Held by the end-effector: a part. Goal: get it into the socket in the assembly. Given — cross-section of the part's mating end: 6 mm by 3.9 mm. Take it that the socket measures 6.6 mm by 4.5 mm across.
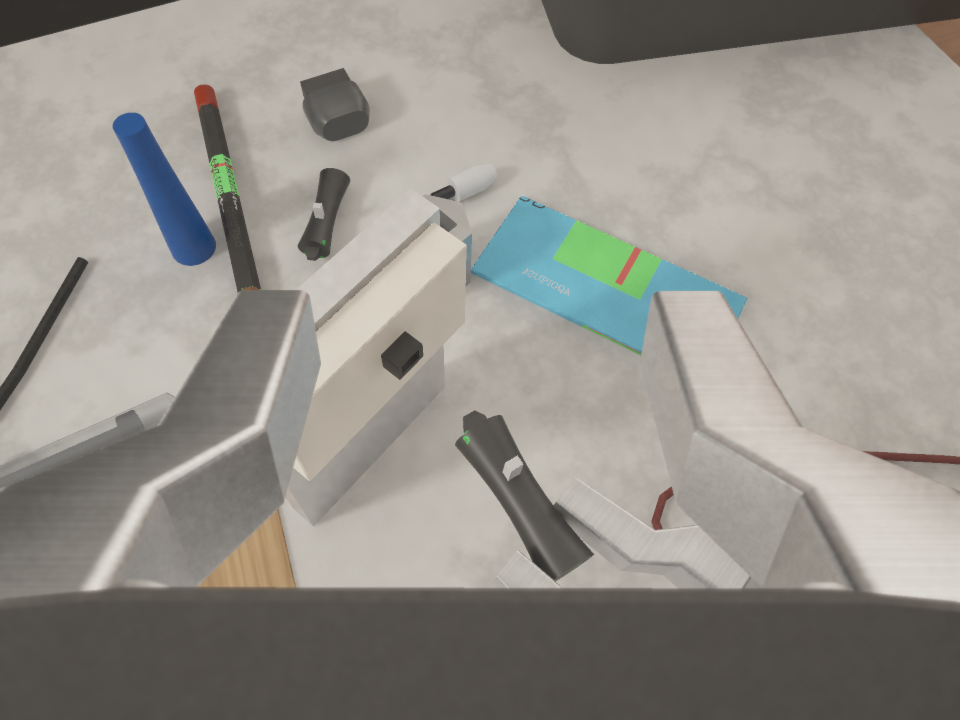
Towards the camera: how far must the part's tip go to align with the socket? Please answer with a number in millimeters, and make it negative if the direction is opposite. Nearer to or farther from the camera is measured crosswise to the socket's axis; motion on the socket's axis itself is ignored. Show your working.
Tip at (468, 415), socket at (410, 362)
Gap along the axis ≈ 21.7 mm
Pushed straight in, it lands at (403, 364)
Its miss has a component of 3.8 px towards the camera
Scale that way ≈ 1.32 px/mm
Offset = 3.8 / 1.32 = 2.9 mm
=> -2.9
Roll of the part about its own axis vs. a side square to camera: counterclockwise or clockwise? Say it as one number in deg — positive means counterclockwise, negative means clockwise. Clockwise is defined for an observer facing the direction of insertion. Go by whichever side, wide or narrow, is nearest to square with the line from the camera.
-13
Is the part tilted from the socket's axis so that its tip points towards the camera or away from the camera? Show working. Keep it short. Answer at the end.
If it were straight, the part would be seen about 76° from end-on
It's seen about 73° from end-on
Its back end leans 76 - 73 = 3° towards the camera, so its tip points away from the camera
=> away
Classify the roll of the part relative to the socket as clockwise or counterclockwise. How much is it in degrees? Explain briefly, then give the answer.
Across its tip, its midline runs from (462, 418) to (474, 411)
Matched to the socket, that would run from (462, 418) to (474, 411)
So it's rolled about 0°
=> 0°
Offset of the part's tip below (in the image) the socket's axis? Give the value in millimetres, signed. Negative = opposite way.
1.7
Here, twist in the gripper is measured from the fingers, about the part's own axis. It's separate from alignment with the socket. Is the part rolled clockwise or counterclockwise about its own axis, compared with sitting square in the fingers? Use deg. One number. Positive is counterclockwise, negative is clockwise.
0
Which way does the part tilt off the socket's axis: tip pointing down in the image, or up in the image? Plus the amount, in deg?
up, 18°
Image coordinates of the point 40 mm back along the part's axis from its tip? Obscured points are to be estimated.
(558, 554)
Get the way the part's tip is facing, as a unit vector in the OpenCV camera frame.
[-0.53, -0.78, 0.34]
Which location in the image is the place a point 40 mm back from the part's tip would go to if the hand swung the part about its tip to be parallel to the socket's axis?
(599, 516)
